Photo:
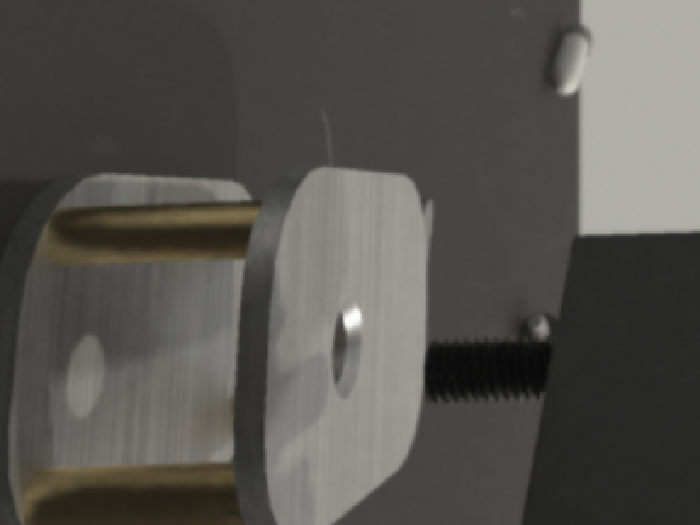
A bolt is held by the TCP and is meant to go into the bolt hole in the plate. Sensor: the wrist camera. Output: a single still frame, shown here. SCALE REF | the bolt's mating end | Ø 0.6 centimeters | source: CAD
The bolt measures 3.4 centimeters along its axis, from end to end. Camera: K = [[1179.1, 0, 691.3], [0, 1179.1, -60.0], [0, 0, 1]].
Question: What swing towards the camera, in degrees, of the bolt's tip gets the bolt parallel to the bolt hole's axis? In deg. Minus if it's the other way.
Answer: 0

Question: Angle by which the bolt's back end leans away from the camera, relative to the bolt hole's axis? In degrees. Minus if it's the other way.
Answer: 0

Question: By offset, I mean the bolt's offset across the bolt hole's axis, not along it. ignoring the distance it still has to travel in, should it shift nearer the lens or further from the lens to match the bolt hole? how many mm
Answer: further from the lens, 3.3 mm

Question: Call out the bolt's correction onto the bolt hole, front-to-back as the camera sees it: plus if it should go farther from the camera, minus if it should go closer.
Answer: +3.3 mm
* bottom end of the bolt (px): (429, 371)
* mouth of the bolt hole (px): (347, 347)
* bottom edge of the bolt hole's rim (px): (345, 386)
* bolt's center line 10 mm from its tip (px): (534, 368)
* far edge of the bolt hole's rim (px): (357, 347)
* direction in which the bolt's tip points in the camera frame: [-1.00, 0.03, 0.01]
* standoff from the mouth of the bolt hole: 9.0 mm
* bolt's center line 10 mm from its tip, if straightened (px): (534, 368)
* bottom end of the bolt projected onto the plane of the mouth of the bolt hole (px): (335, 374)
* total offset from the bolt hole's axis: 4.1 mm
